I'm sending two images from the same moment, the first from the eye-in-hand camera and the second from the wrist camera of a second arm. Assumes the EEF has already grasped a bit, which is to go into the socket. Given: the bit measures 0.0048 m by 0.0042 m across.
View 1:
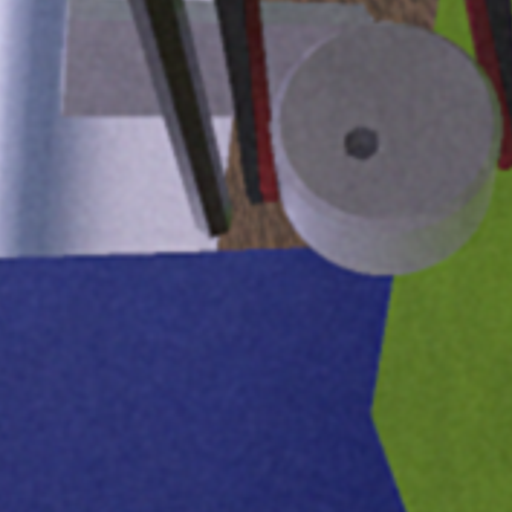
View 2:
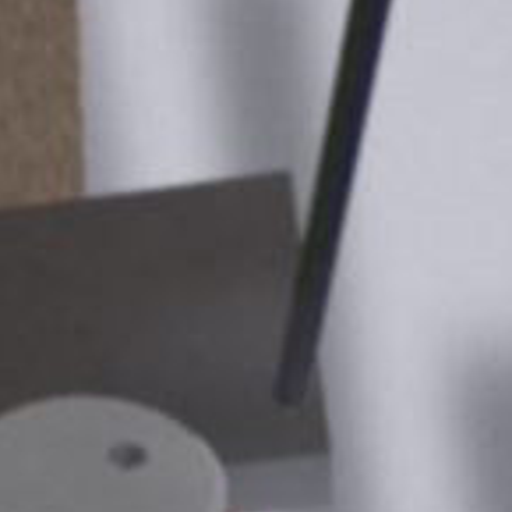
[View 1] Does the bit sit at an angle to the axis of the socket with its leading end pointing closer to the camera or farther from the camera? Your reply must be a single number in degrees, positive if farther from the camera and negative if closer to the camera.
0
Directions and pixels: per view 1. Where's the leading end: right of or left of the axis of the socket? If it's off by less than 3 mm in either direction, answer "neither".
left
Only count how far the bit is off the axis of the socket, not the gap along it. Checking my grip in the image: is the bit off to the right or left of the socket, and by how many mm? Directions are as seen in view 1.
Left, 19.5 mm
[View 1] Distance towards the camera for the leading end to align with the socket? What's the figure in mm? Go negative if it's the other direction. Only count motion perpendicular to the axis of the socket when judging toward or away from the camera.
-8.6
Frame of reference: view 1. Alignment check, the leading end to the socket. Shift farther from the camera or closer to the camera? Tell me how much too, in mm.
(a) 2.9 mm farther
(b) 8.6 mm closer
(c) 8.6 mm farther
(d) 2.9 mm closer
c
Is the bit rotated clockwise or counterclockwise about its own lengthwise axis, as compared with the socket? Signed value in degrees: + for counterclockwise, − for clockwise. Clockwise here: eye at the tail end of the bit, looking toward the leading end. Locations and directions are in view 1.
-15
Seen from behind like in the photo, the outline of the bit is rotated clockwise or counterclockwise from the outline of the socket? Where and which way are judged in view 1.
clockwise
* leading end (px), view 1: (215, 221)
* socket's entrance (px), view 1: (361, 143)
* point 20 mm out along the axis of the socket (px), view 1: (359, 67)
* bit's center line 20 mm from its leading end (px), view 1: (195, 147)
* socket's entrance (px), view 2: (127, 455)
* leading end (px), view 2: (289, 401)
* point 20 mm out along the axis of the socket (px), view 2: (144, 303)
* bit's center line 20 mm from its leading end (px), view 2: (319, 255)
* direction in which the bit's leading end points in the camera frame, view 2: [-0.13, 0.86, 0.49]
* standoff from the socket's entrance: 3.4 mm
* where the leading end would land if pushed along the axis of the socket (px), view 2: (285, 423)
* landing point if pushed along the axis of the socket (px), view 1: (218, 232)
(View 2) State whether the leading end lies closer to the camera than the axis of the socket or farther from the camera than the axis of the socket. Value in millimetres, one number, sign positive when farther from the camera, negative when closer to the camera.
11.4
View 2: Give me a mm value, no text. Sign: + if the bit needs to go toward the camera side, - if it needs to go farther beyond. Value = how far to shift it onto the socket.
11.4
